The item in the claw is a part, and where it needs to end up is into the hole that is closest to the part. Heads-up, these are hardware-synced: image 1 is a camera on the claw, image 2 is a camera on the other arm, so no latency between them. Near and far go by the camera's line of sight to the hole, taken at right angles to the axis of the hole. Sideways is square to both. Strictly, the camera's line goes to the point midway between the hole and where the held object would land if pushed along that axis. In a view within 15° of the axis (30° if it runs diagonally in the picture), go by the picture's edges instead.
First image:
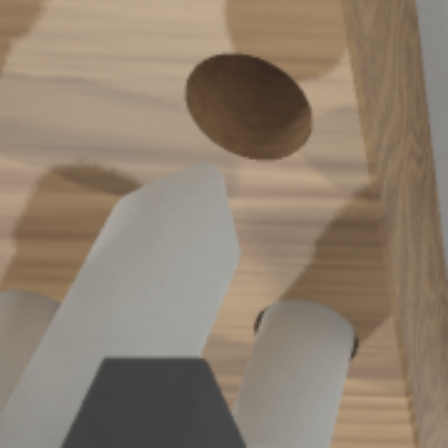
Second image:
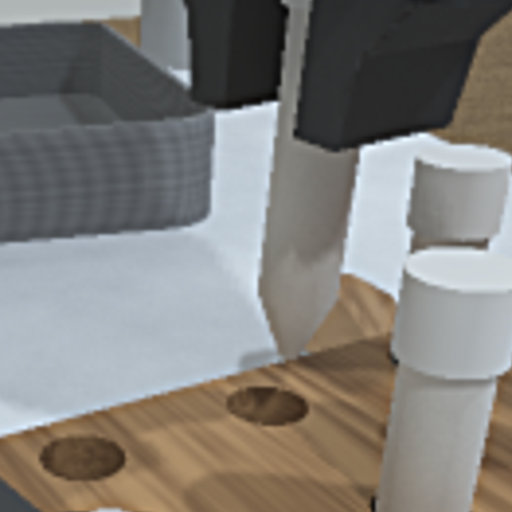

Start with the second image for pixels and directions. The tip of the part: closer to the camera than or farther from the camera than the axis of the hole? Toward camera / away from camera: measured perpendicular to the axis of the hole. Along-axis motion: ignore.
closer
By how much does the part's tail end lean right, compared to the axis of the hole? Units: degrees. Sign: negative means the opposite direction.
1
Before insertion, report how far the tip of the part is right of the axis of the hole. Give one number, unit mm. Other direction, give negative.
3
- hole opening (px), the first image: (249, 109)
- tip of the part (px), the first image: (207, 172)
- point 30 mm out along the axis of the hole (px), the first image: (177, 290)
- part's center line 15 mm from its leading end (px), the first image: (163, 266)
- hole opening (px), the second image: (267, 405)
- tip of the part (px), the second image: (288, 355)
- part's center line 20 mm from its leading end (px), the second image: (304, 239)
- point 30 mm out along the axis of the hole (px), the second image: (283, 234)
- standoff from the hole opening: 10 mm
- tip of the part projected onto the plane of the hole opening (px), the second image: (283, 409)
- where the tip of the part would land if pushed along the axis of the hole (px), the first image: (229, 118)
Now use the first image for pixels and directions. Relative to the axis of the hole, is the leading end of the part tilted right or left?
right
